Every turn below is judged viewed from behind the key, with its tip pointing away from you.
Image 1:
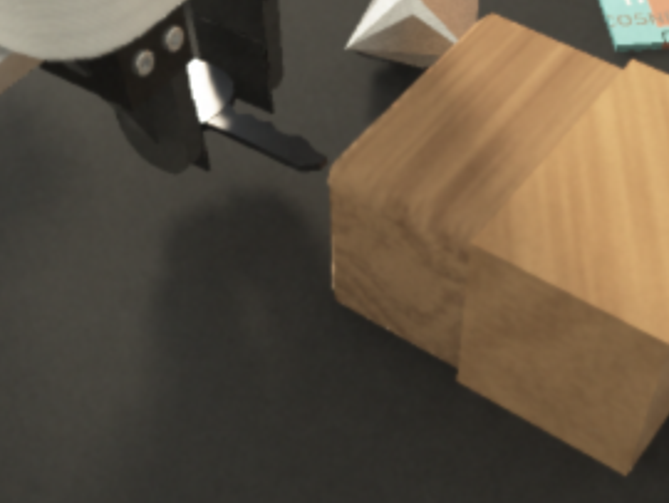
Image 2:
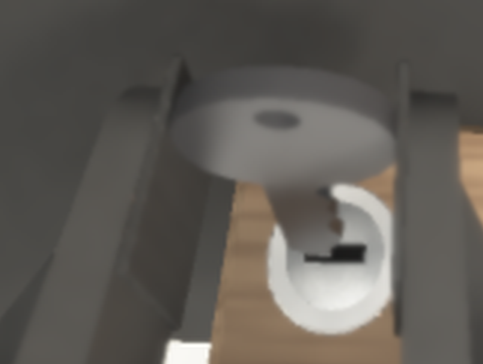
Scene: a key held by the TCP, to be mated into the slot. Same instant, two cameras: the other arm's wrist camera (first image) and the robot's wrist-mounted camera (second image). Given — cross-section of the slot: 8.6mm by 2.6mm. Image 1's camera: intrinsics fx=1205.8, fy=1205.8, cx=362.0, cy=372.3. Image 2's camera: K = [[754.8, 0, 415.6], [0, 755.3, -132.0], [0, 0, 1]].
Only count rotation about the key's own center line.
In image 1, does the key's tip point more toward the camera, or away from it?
toward
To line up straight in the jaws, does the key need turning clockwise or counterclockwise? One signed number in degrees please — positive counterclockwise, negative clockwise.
0
